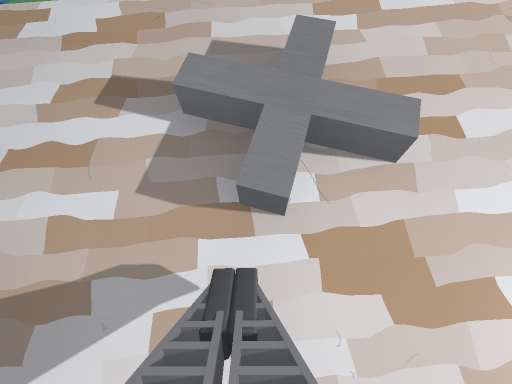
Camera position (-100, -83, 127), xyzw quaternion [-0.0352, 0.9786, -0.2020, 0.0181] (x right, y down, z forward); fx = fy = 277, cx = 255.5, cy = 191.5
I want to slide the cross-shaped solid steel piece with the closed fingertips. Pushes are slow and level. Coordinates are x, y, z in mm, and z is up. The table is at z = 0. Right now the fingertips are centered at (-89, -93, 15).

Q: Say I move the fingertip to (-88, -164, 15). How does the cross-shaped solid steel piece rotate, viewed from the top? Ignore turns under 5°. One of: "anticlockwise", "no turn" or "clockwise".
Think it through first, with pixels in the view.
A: The push goes from (236, 280) to (248, 130).
In the view, it goes mostly up.
The center of mass is at (291, 107). Projected to the push's height, it's at (291, 102).
The push's line passes left of the center of mass.
Pushing up, left of the center of mass, turns it clockwise.
Answer: clockwise
